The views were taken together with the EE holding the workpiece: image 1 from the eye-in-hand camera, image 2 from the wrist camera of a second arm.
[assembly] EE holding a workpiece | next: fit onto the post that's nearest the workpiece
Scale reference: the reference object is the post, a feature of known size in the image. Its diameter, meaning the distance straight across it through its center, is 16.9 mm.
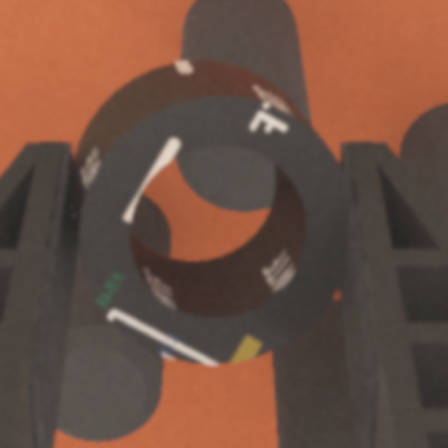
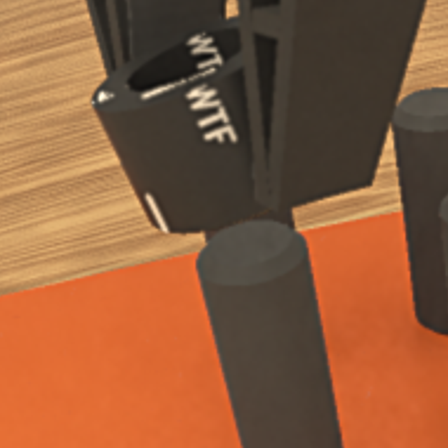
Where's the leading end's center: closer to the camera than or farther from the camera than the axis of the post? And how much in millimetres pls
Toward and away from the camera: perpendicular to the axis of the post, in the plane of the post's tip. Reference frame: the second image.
closer, 5.9 mm
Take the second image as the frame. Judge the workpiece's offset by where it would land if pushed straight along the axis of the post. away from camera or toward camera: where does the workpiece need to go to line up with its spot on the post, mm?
away from camera, 5.9 mm
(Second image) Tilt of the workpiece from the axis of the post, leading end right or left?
right
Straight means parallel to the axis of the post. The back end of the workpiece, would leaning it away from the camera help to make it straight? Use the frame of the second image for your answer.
No
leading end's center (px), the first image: [196, 183]
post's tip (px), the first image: [244, 154]
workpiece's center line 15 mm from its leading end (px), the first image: [214, 222]
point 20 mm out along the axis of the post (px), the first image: [247, 224]
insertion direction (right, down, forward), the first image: [0.00, -0.34, 0.94]
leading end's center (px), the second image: [242, 177]
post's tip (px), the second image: [248, 242]
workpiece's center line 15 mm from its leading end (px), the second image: [199, 80]
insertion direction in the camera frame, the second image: [0.19, 0.77, 0.61]
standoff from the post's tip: 13.4 mm
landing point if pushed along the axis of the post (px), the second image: [259, 260]
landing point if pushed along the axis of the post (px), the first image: [197, 138]
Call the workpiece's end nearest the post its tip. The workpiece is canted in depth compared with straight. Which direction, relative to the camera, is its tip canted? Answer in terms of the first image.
Away from the camera
